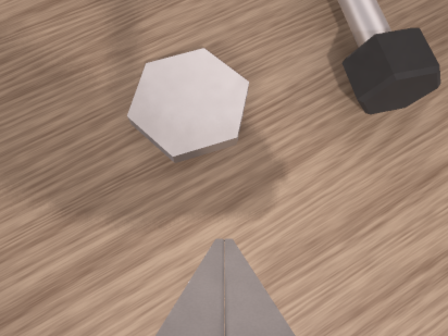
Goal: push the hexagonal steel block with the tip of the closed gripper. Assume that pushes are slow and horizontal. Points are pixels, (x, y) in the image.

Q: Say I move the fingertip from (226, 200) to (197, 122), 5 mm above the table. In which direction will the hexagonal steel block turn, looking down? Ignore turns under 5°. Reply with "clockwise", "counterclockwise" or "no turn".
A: no turn
